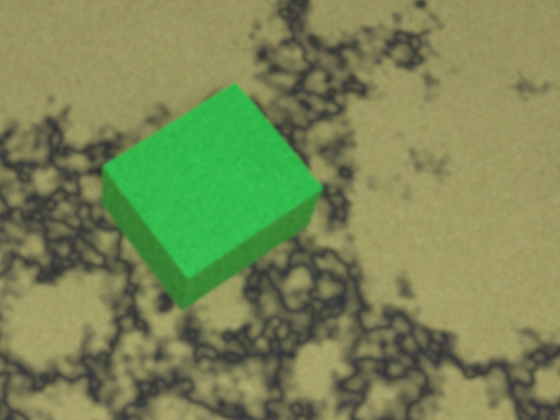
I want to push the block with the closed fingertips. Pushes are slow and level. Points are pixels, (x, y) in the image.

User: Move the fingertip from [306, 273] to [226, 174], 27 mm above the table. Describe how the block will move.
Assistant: It slides, and turns counterclockwise by about 25° (seen from above).

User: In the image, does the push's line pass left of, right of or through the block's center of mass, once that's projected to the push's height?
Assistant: Right of it

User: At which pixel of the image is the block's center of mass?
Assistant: [208, 196]

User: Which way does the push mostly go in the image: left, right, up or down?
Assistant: up
